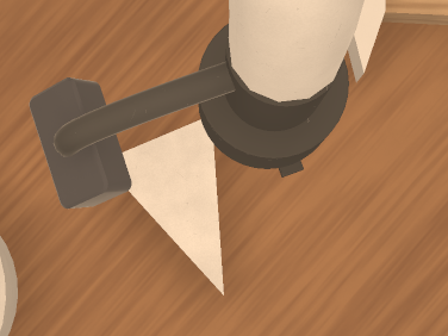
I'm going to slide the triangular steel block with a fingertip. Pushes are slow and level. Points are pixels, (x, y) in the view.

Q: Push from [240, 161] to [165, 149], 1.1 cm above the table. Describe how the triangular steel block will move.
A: It slides, and turns counterclockwise by about 35° (seen from above).
